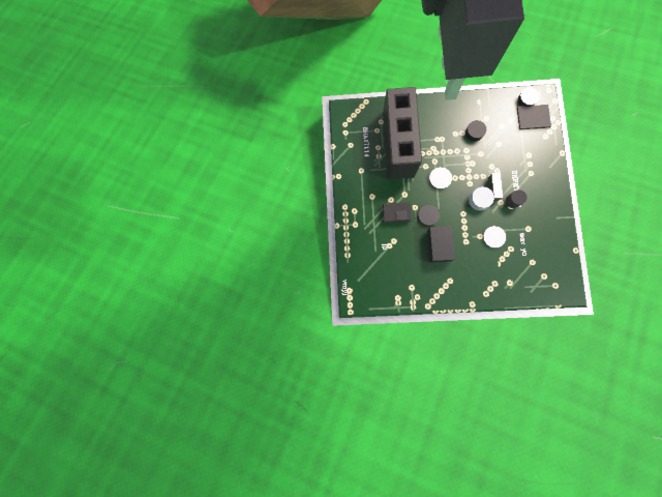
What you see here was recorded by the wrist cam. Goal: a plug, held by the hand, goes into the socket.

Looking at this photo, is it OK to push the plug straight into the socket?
Not yet. Shift the plug 6 mm left and 3 mm to the near side. Then guide it straight in.
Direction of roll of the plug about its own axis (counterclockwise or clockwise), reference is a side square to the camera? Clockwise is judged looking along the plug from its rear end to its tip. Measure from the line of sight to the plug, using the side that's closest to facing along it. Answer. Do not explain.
Counterclockwise
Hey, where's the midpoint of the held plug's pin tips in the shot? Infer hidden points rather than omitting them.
(446,63)
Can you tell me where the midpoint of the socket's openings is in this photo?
(404,124)
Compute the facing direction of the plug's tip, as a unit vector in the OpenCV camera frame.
[0.08, 0.14, 0.99]
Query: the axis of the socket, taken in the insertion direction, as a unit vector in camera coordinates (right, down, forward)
[0.06, 0.14, 0.99]
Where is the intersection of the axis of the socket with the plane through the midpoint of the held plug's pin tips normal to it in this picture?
(420,68)
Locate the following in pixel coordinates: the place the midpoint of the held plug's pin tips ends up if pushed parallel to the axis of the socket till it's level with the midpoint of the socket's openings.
(424,121)
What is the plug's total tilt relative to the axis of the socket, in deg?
1°
